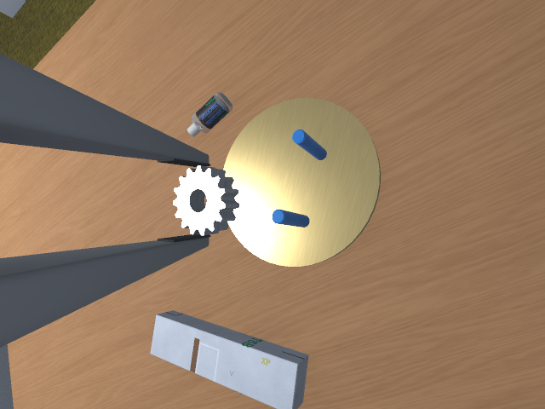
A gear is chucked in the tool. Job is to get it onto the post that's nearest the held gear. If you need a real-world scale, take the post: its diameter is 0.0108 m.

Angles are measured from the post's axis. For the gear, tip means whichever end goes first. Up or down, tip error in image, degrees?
Up 8°
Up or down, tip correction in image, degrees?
Down 8°
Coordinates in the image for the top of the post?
(277, 216)
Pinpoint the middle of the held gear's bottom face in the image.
(212, 200)
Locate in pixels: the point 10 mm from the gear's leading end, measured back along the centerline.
(199, 200)
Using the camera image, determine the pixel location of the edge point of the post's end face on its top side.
(279, 210)
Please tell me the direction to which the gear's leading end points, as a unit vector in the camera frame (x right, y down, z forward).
[0.49, 0.00, 0.87]
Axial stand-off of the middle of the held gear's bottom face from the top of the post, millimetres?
77.6 mm
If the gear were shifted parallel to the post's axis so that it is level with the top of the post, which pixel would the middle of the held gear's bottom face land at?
(278, 213)
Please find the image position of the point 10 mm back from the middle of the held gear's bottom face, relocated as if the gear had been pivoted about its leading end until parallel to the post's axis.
(200, 198)
